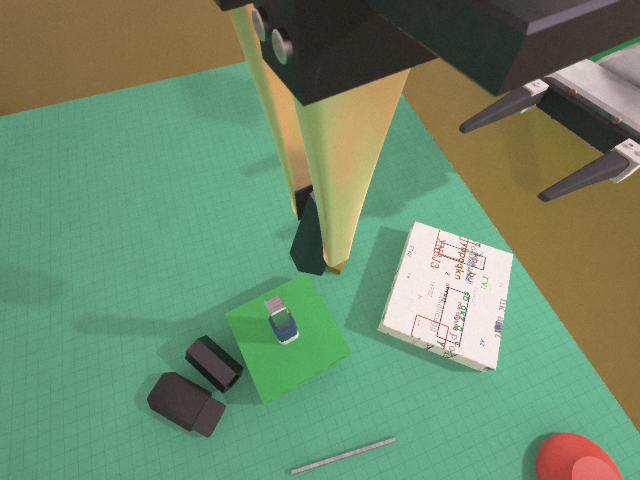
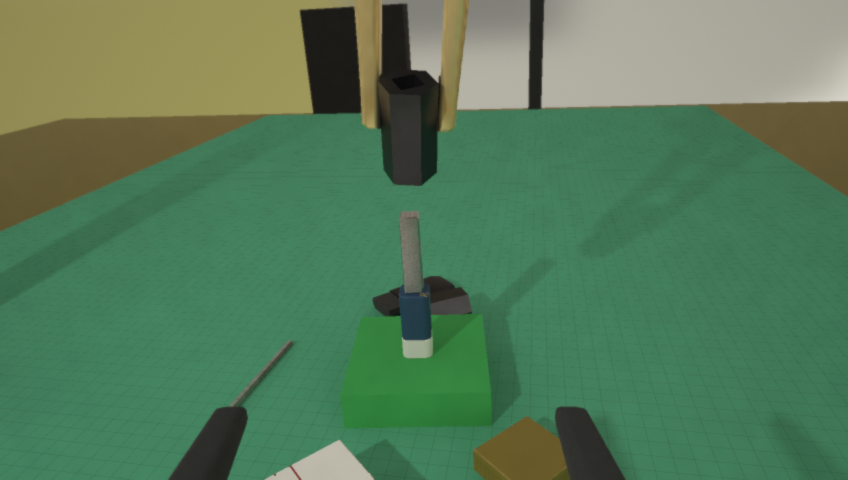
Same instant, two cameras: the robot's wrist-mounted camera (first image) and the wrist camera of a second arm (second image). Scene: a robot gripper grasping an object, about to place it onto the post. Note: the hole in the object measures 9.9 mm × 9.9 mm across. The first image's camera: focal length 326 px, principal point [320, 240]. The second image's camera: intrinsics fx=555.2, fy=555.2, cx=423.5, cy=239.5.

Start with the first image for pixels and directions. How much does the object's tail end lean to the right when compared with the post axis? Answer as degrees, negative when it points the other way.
18
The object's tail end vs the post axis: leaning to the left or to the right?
Right
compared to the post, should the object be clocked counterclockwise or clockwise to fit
clockwise
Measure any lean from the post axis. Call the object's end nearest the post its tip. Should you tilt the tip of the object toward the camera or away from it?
away
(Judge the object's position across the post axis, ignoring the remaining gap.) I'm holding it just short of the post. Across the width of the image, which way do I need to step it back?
To the left.
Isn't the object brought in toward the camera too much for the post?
No
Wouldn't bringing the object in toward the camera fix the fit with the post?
Yes
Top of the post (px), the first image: [274, 304]
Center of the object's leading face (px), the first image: [311, 257]
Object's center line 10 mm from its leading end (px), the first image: [316, 245]
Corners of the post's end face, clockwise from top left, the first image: [265, 301], [278, 295], [284, 307], [271, 314]
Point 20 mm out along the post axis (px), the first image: [270, 293]
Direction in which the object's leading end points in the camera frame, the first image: [-0.27, 0.62, 0.74]
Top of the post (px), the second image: [408, 214]
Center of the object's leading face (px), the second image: [410, 171]
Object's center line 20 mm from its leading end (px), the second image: [409, 130]
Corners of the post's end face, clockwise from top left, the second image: [401, 211], [417, 210], [416, 216], [400, 217]
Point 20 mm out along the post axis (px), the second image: [406, 174]
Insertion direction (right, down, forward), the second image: [0.06, 0.92, 0.39]
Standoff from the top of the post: 29 mm
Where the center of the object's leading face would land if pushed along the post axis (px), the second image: [414, 233]
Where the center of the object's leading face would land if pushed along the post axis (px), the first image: [312, 277]
